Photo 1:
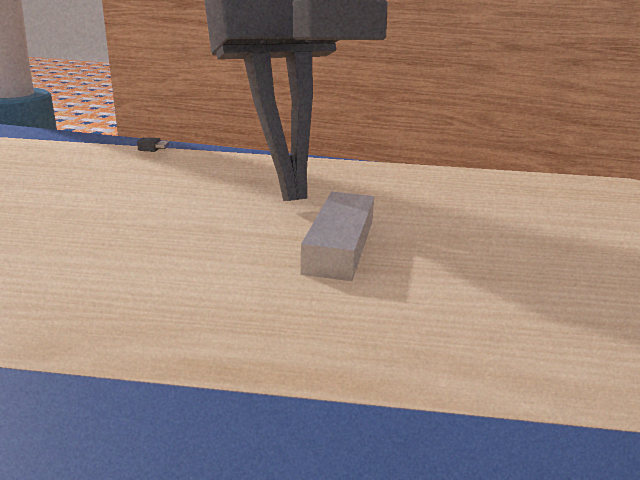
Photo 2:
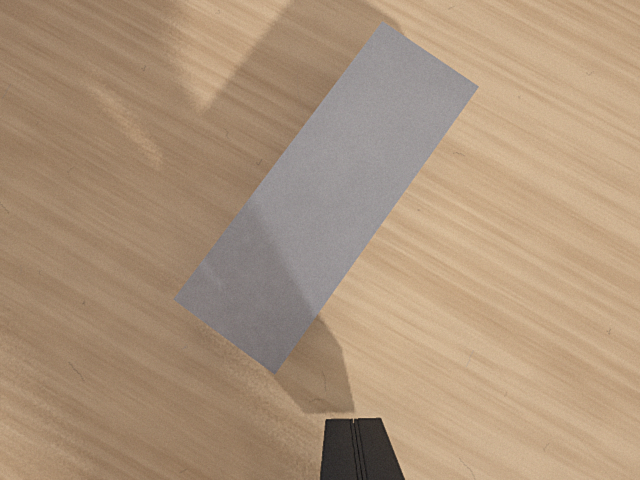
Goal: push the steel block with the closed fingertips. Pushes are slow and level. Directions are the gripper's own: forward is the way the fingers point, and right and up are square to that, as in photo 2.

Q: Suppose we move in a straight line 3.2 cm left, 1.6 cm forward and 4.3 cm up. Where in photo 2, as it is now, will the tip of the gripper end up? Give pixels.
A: (234, 269)

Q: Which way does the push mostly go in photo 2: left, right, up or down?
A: up

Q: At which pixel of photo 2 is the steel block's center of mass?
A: (329, 197)

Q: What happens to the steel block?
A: It slides, and turns clockwise by about 30° (seen from above).

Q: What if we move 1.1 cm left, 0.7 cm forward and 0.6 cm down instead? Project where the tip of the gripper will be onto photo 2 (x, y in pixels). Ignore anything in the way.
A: (312, 438)
